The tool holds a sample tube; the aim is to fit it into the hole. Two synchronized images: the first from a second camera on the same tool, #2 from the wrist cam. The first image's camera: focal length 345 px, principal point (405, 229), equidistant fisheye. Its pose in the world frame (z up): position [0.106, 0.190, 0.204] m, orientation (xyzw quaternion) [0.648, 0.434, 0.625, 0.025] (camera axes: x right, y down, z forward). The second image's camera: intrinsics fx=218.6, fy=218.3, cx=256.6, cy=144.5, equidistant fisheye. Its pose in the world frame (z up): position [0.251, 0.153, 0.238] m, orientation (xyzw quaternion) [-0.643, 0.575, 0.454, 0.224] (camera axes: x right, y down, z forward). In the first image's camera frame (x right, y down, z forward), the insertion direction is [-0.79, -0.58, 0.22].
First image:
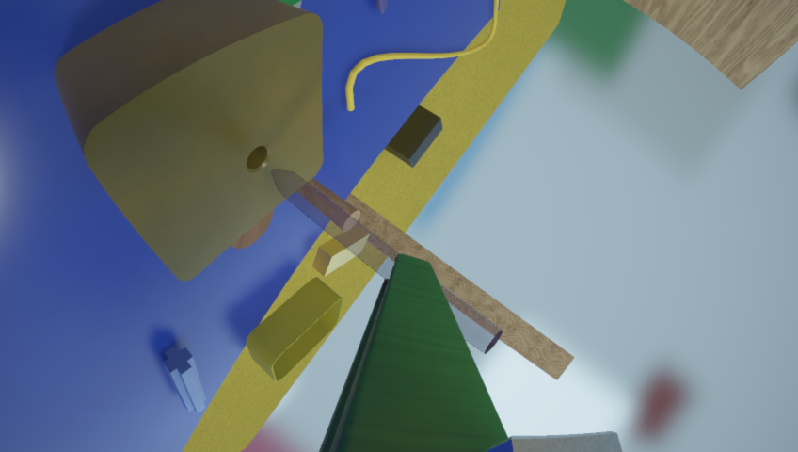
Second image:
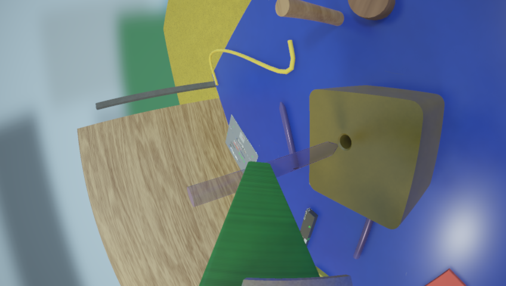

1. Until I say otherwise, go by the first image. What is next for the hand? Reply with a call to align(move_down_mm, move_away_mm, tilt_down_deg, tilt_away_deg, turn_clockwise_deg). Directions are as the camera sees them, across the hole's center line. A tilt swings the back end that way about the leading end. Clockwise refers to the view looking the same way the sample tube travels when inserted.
align(-0.2, 0.2, 0, 0, 0)

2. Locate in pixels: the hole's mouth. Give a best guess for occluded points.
(259, 159)

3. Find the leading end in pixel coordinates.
(273, 171)

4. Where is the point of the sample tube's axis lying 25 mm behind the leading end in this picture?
(319, 209)

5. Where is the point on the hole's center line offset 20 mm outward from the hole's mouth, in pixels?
(292, 186)

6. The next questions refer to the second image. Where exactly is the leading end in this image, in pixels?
(336, 145)

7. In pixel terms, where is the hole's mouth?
(344, 142)

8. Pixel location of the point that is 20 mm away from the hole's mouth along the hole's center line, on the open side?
(326, 149)

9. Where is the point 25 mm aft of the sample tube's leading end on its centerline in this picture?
(310, 155)

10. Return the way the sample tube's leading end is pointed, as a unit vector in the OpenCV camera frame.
[0.84, -0.23, 0.49]

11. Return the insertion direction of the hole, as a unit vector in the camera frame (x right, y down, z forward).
[0.84, -0.23, 0.49]

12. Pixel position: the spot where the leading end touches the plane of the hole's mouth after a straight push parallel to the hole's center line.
(344, 142)

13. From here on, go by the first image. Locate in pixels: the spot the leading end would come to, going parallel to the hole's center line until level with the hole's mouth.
(258, 159)
